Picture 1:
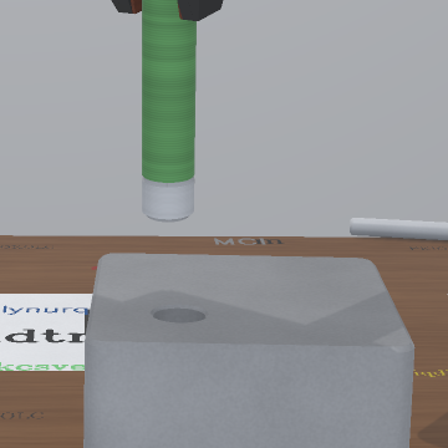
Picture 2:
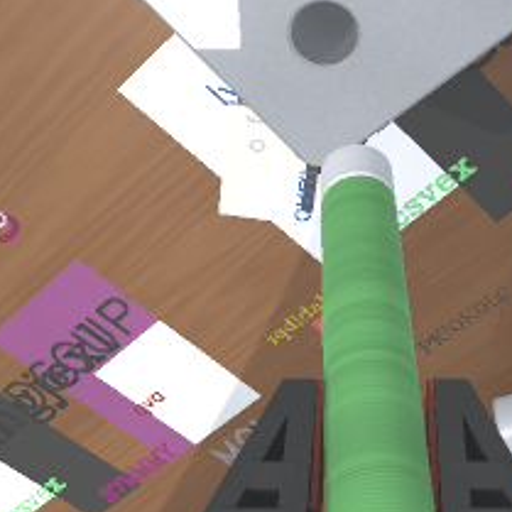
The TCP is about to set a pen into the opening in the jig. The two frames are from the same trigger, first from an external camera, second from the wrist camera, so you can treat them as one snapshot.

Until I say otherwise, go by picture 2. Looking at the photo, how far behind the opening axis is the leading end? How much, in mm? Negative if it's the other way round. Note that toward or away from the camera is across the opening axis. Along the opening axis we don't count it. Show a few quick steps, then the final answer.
Picture 2: leading end at [356, 170], opening at [324, 35]
Picture 1: leading end at [167, 214], opening at [179, 313]
Let g be the gap along the axis, d the offset away from picture 2's camera, and s the offset to the right in picture 2
s ≈ 7.3 mm
In picture 2 it looks 19.4 mm out along the axis: 0.36 g + 0.93 d - 0.06 s = 19.4
In picture 1 it looks 20.4 mm out along the axis: 0.95 g - 0.22 d - 0.22 s = 20.4
Solving: g = 25.8 mm, d = 11.3 mm
Answer: 11.3
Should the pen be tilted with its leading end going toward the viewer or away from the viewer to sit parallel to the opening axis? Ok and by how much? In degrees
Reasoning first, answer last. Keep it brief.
Leading end at [356, 170]
50 mm back along its center line: [374, 438]
If it were straight, that would be at [344, 407]
The difference has a component of 31.4 px away from the viewer
At about 6.89 px/mm, that's 31.4 / 6.89 = 4.6 mm
Its rear end leans asin(4.6 / 50) = 5° that way, so its leading end points toward the viewer
Answer: away, 5°
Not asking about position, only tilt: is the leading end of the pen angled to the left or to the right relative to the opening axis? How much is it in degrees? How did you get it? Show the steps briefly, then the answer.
Leading end at [356, 170]
50 mm back along its center line: [374, 438]
If it were straight, that would be at [344, 407]
The difference has a component of 35.1 px to the right
At about 9.44 px/mm, that's 35.1 / 9.44 = 3.7 mm
Its rear end leans asin(3.7 / 50) = 4° that way, so its leading end points to the left
Answer: left, 4°
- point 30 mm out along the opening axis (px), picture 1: [182, 180]
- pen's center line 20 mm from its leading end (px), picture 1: [168, 122]
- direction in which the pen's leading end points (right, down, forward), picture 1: [-0.01, 0.95, 0.30]
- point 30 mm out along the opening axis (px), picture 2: [312, 111]
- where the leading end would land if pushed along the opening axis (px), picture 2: [359, 99]
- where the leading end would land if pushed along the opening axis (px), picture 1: [165, 332]
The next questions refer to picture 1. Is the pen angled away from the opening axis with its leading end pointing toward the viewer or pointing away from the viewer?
away
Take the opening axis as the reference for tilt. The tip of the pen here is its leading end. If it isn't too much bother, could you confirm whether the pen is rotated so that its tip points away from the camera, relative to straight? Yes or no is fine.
Yes
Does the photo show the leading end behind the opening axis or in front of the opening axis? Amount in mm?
in front, 13.1 mm
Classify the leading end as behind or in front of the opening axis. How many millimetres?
in front, 13.1 mm
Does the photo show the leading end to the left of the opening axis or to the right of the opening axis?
left
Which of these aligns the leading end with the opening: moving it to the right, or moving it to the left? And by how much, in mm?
right, 3.0 mm
